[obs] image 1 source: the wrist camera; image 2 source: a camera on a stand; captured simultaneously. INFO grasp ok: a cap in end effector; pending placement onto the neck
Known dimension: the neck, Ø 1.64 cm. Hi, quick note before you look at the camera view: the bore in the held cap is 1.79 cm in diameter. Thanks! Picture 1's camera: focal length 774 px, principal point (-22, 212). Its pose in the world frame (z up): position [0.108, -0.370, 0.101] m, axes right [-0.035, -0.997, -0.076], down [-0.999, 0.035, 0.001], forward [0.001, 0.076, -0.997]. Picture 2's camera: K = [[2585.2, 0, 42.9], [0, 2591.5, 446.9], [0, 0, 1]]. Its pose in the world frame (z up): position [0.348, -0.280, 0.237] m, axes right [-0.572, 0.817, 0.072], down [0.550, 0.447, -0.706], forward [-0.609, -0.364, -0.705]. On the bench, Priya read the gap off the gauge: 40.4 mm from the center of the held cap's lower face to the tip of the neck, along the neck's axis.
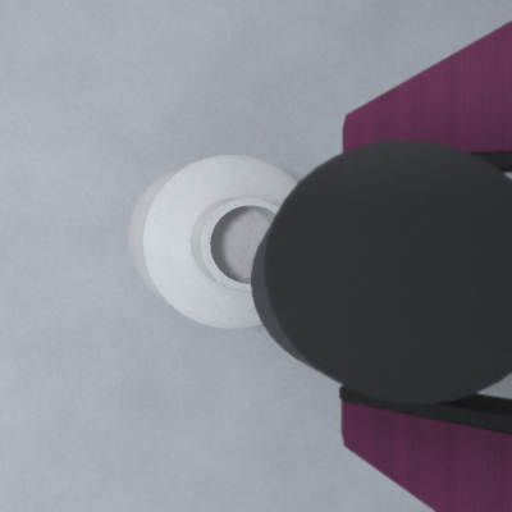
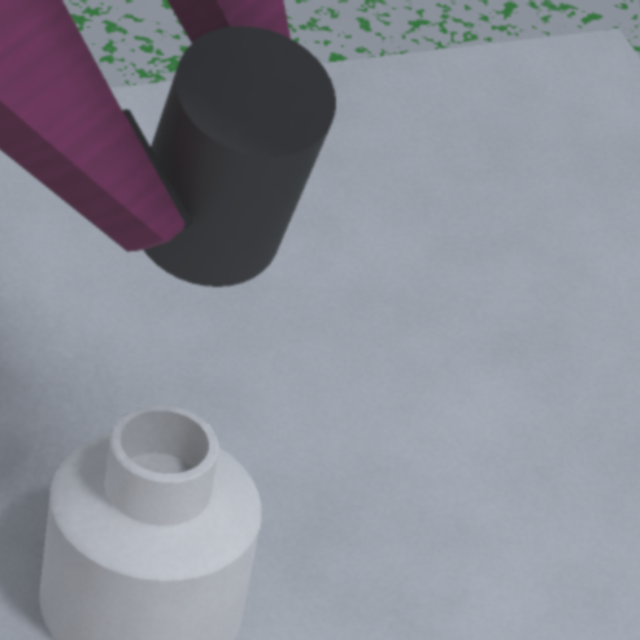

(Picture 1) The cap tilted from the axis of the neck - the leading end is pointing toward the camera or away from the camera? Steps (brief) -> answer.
If it were straight, the cap would be seen about 22° from end-on
It's seen about 9° from end-on
Its rear end leans 22 - 9 = 13° toward the camera, so its leading end points away from the camera
Answer: Away
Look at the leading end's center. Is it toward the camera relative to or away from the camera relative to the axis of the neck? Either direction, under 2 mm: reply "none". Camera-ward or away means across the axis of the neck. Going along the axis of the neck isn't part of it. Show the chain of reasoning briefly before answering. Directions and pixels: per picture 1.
Picture 1: leading end at (346, 283), neck at (250, 244)
Picture 2: leading end at (205, 224), neck at (164, 441)
Let g be the gap along the axis, d the offset away from picture 1's camera, and s the offset downward in picture 1
s ≈ 2.7 mm
In picture 1 it looks 11.3 mm out along the axis: 0.26 g + 0.96 d - 0.04 s = 11.3
In picture 2 it looks 30.7 mm out along the axis: 0.71 g + 0.45 d + 0.54 s = 30.7
Solving: g = 40.6 mm, d = 0.9 mm
Answer: none
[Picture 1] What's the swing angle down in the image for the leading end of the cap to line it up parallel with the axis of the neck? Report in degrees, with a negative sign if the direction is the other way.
-5
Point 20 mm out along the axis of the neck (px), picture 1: (288, 250)
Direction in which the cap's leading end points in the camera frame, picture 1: [0.29, 0.13, 0.95]
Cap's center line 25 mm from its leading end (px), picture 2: (247, 113)
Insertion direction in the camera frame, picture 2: [-0.07, 0.71, 0.70]
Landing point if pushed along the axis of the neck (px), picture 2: (173, 430)
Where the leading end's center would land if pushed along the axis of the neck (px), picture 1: (252, 261)
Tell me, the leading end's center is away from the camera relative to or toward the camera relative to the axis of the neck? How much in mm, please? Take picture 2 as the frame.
Away, 2.7 mm
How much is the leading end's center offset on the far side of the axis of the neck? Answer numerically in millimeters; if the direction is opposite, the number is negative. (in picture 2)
2.7
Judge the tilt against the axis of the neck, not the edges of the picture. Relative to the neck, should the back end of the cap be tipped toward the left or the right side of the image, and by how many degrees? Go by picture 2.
Toward the left side, 8 degrees
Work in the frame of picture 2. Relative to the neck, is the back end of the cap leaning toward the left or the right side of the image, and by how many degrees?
Toward the right side, 8 degrees
